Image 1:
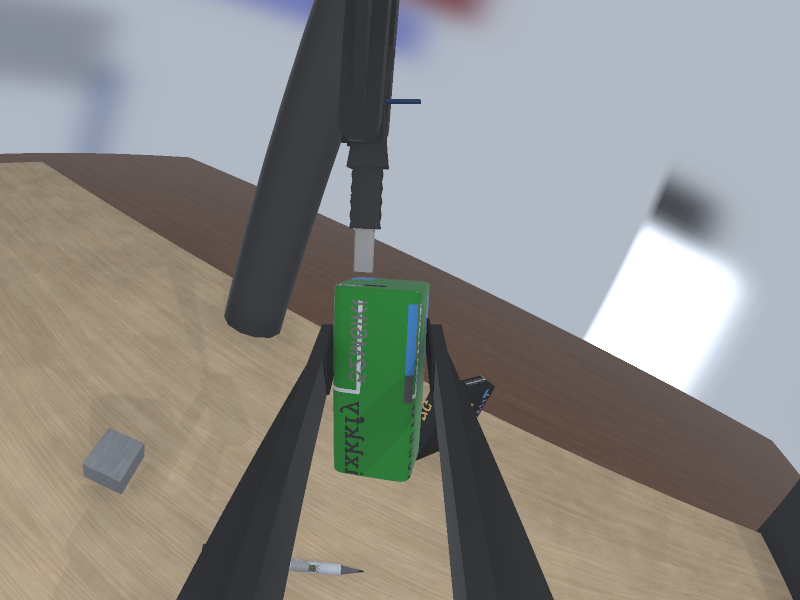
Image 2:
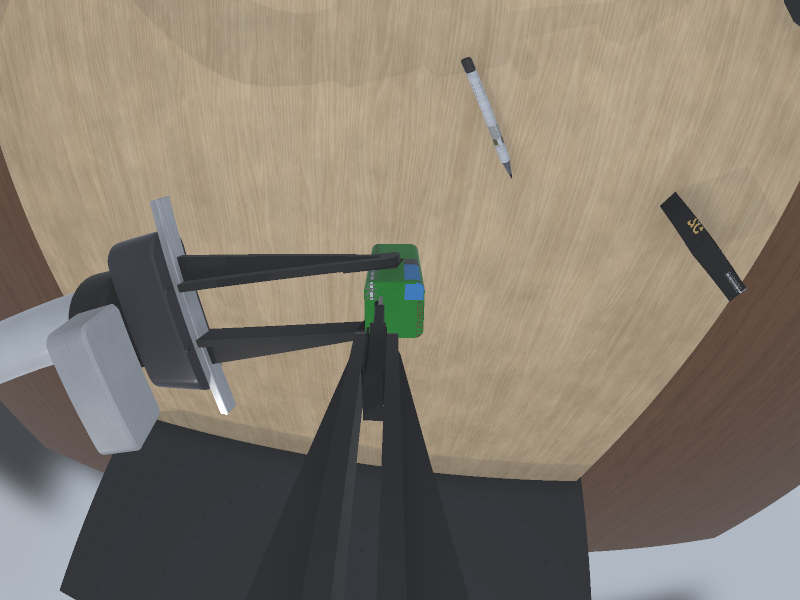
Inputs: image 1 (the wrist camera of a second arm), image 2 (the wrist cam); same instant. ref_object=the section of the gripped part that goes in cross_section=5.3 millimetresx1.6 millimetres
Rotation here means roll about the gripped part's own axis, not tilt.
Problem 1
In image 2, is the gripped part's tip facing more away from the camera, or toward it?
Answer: away
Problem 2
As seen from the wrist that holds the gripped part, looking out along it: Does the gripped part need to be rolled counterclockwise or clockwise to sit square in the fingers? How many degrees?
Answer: 0°
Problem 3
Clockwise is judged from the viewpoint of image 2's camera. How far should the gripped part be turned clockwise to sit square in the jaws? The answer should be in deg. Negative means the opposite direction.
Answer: 0
